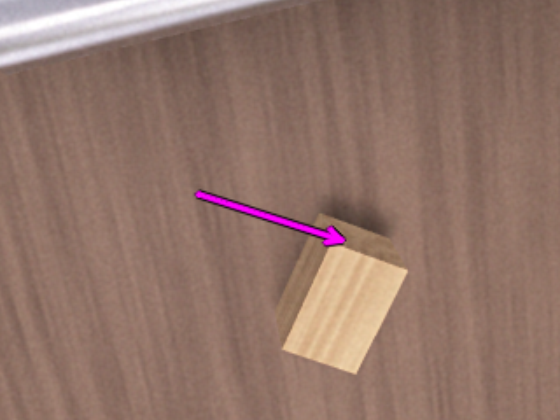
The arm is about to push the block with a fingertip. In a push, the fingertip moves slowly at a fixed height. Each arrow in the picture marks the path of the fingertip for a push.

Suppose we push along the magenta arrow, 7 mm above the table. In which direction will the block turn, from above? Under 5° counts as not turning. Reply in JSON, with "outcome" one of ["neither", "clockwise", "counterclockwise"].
{"outcome": "clockwise"}

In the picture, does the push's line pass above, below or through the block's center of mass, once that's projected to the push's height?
Above it

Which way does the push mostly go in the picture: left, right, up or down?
right

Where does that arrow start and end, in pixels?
From (198, 194) to (341, 240)
